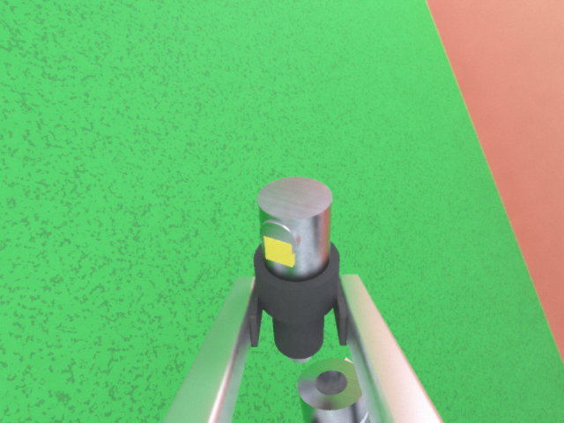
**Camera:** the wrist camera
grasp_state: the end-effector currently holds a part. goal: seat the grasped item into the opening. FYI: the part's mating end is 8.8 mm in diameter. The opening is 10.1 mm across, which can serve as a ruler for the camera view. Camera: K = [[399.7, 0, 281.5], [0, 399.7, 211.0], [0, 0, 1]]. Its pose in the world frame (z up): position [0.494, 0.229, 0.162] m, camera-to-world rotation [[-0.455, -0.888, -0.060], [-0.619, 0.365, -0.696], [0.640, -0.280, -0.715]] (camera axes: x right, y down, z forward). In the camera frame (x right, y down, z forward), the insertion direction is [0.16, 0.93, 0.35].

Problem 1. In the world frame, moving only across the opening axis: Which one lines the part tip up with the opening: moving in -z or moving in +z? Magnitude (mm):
+z, 10 mm
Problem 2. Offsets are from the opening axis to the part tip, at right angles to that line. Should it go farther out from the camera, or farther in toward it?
Farther in toward the camera, 8 mm.
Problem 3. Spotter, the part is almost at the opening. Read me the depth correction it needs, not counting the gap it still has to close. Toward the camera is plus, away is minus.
+8 mm
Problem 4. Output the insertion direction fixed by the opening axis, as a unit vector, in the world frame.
[-0.91, 0.00, -0.41]
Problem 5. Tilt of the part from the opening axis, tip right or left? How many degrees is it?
left, 5°
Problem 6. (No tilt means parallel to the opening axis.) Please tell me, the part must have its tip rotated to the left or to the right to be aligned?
To the right.
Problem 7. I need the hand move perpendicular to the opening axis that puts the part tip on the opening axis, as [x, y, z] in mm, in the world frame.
[-4.6, 0.4, 10.4]
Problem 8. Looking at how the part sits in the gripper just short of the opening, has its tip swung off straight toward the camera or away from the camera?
Its tip has swung 17° away from the camera.
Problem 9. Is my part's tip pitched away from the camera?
Yes.
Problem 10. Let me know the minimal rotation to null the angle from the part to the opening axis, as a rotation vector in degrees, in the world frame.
[4, 15, -8]
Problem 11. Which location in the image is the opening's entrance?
(331, 382)
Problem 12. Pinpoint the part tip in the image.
(299, 351)
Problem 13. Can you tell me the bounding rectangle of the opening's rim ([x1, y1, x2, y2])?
[314, 370, 347, 395]
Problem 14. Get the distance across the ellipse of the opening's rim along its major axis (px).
33 px
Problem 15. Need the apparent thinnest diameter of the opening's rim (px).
25 px
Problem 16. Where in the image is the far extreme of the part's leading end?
(298, 340)
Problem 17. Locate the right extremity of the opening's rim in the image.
(347, 379)
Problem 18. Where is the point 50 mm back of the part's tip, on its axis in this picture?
(295, 231)
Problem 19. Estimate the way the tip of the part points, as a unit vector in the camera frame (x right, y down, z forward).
[0.04, 0.80, 0.60]
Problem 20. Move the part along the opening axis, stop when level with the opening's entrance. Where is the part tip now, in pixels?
(302, 368)
